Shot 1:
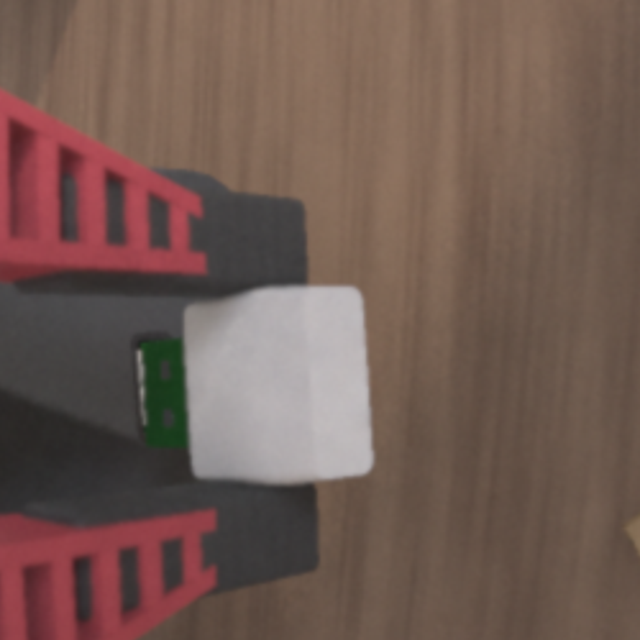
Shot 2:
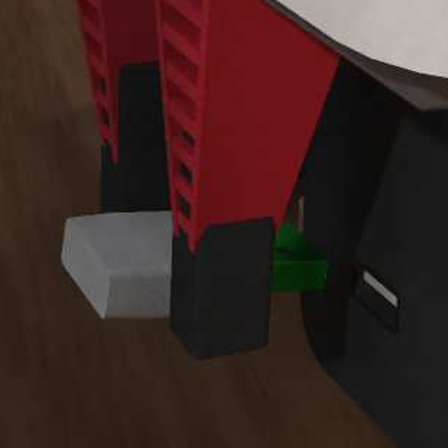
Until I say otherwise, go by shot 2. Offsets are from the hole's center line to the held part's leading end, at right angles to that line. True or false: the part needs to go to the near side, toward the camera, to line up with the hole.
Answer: False

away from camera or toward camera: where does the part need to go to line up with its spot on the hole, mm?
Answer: away from camera, 3.3 mm

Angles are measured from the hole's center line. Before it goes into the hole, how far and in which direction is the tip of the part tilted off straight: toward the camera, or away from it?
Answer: 5° away from the camera

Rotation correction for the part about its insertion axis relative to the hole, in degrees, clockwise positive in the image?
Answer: -3

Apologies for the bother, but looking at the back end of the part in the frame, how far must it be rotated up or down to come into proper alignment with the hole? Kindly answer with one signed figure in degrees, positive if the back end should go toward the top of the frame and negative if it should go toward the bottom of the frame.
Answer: -5°

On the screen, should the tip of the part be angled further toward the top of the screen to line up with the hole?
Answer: Yes

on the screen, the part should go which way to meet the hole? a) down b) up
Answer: a
